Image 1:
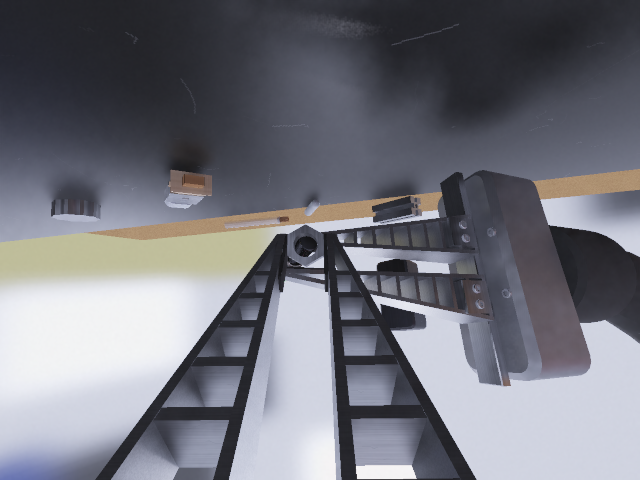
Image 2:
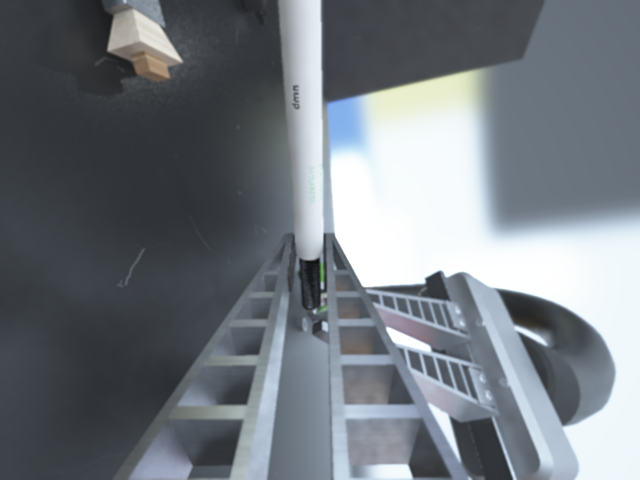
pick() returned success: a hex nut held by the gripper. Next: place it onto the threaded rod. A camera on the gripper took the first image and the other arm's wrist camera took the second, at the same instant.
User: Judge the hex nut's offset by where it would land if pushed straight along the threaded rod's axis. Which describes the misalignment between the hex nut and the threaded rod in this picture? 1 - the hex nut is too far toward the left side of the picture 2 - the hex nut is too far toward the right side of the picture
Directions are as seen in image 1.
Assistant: 1
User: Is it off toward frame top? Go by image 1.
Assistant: No
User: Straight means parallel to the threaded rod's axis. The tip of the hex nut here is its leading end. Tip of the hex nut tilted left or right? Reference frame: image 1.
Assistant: Right
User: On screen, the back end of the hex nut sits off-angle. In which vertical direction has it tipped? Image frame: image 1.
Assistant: Down
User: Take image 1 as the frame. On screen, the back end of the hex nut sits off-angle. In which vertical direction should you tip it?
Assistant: Up
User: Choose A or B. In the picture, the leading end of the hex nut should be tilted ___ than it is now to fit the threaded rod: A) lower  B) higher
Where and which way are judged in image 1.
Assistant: A
